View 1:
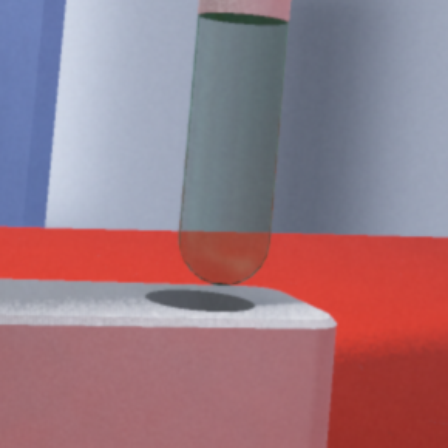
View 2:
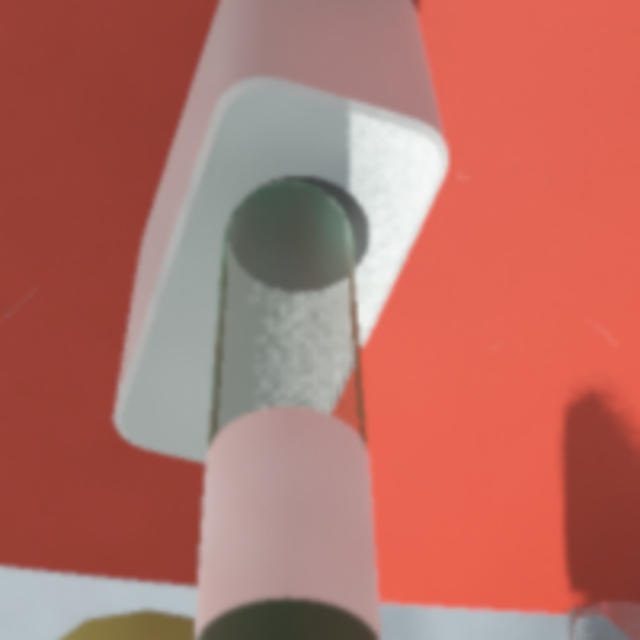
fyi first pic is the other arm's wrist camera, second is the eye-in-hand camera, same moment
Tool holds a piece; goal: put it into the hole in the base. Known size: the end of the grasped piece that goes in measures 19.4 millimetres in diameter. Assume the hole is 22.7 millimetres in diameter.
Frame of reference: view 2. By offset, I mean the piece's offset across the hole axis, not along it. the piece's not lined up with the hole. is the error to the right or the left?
to the left

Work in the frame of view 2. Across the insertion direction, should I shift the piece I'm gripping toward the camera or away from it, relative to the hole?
I should shift it away from the camera.
